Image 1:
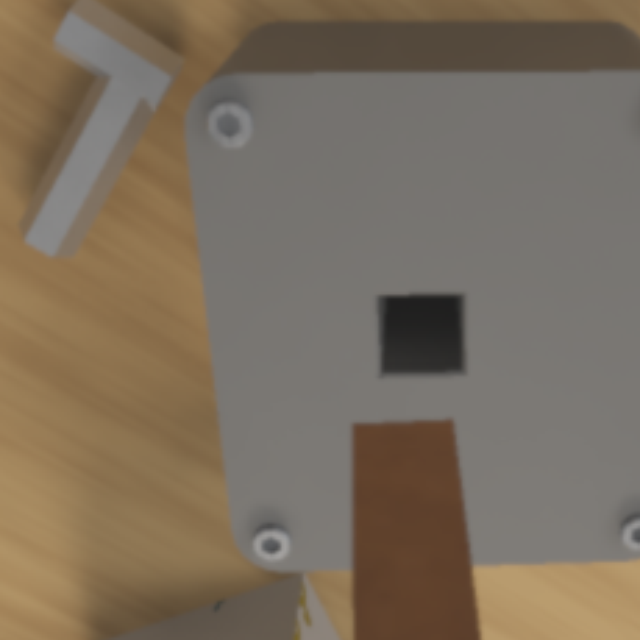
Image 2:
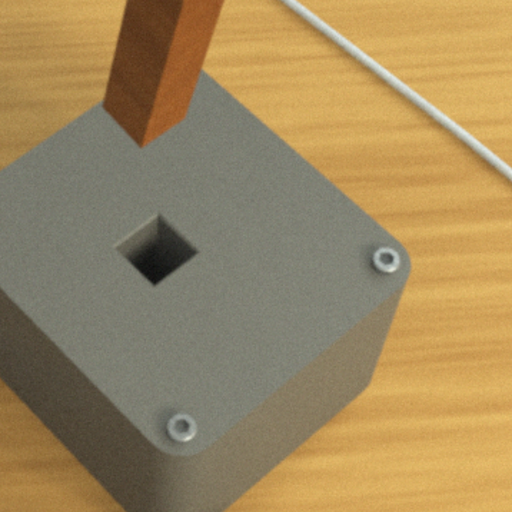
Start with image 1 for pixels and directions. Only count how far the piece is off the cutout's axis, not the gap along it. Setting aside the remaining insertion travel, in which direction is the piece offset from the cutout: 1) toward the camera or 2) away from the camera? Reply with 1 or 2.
1
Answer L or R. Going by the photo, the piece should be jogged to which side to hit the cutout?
R
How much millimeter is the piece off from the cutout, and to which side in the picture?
1.8 mm to the left
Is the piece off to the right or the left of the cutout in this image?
The left
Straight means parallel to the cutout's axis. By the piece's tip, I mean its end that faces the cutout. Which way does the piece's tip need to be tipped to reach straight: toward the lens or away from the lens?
Away from the lens, by 8.4°.
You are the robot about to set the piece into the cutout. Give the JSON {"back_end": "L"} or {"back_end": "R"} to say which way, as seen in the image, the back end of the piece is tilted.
{"back_end": "R"}
